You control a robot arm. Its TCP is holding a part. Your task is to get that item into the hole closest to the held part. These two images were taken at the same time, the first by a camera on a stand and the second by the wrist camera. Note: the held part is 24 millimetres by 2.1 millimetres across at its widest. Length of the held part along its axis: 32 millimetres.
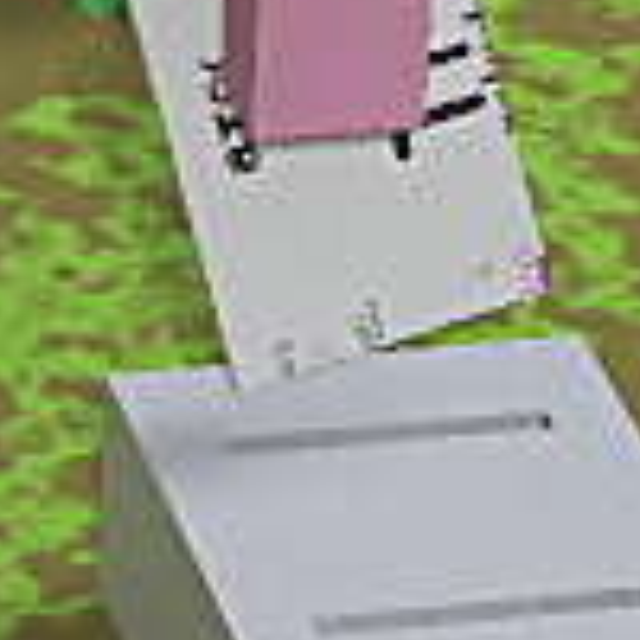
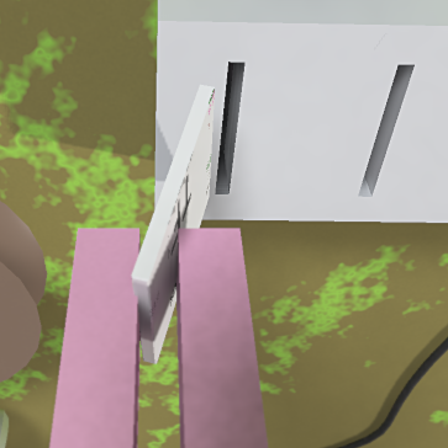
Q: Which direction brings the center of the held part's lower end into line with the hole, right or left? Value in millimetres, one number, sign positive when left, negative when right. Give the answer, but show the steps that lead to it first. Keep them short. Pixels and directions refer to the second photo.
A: Leading end at (205, 145), hole at (228, 134)
Gap along the axis ≈ 5.3 mm
Pushed straight in, it lands at (203, 126)
Its miss has a component of 24.1 px left
Scale that way ≈ 6.34 px/mm
Offset = 24.1 / 6.34 = 3.8 mm
Answer: -3.8

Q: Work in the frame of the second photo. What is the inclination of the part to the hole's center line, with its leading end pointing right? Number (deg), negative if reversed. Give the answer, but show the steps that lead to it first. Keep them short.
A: Leading end at (205, 145)
30 mm back along its center line: (149, 313)
If it were straight, that would be at (217, 287)
The difference has a component of 73.7 px left
At about 7.89 px/mm, that's 73.7 / 7.89 = 9.3 mm
Its back end leans asin(9.3 / 30) = 18° that way, so its leading end points right
Answer: 18

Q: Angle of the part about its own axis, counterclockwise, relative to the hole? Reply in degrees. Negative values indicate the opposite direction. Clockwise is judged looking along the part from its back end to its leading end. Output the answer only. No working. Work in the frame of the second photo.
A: 1

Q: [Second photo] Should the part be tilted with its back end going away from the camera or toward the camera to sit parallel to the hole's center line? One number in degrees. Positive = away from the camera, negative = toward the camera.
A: -12

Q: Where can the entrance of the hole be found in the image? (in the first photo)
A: (386, 433)

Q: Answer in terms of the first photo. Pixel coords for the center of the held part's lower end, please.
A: (393, 339)

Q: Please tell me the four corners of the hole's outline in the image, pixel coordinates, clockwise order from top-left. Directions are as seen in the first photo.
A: (217, 439), (544, 410), (554, 427), (226, 456)

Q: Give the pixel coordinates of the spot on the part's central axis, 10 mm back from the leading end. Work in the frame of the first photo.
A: (358, 209)

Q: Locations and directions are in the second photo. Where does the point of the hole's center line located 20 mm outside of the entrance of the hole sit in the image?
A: (239, 214)

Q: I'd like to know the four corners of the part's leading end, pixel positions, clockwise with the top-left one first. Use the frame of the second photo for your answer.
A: (200, 83), (215, 86), (209, 195), (197, 193)

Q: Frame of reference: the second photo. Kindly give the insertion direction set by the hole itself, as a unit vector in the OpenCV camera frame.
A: [0.00, -0.73, 0.68]

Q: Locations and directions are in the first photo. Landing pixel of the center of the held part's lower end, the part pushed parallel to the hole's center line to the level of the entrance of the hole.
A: (389, 403)
